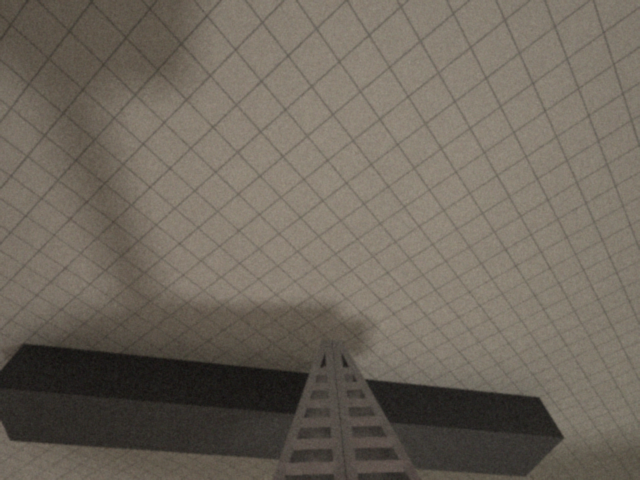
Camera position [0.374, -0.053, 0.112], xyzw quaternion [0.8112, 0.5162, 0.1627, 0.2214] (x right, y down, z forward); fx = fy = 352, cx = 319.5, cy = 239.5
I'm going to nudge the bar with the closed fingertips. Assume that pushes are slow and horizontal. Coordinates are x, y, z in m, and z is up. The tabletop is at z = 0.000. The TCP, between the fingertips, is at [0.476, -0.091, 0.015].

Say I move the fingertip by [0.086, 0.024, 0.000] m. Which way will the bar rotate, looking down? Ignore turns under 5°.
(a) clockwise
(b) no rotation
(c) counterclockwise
a

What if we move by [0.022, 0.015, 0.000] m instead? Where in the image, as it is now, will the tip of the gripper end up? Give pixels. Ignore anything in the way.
[385, 364]

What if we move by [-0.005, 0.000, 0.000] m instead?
[326, 336]
